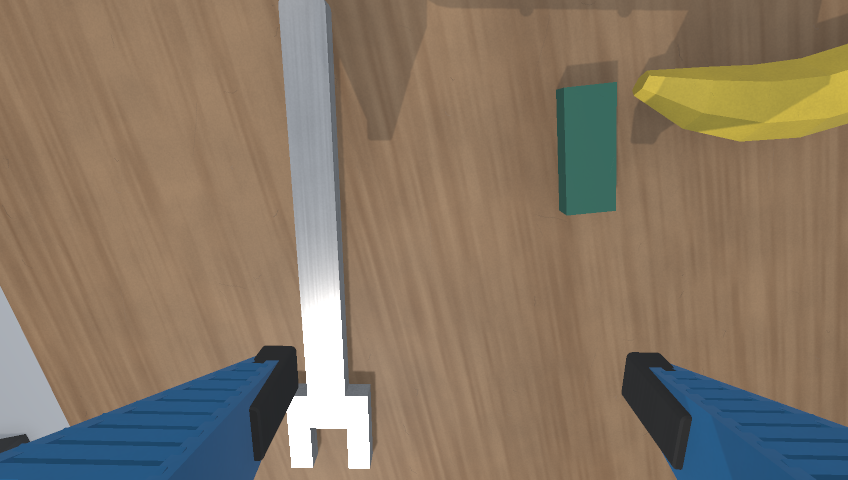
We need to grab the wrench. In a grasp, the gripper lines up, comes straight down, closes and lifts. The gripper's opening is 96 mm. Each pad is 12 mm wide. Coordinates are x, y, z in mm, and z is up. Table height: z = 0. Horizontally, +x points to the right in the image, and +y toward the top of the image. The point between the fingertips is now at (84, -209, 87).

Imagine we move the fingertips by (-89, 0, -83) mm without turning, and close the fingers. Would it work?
Yes.

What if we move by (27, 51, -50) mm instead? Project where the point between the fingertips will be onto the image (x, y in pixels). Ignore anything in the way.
(527, 177)

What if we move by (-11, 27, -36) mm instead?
(424, 250)

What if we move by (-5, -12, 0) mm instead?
(441, 406)

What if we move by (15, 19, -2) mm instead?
(511, 308)

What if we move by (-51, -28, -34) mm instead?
(320, 386)

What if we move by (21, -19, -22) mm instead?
(514, 384)

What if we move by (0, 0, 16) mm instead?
(464, 404)
